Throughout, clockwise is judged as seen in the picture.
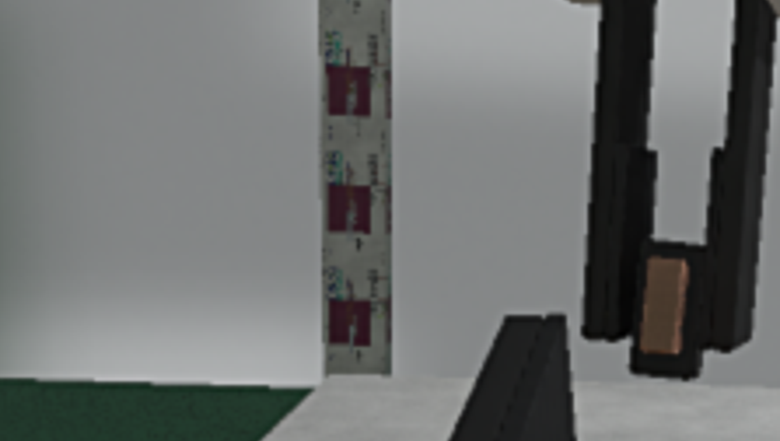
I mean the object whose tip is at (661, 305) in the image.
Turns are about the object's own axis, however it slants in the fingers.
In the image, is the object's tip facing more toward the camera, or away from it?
Toward
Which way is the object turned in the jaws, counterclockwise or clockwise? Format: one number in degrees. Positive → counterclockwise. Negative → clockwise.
-1
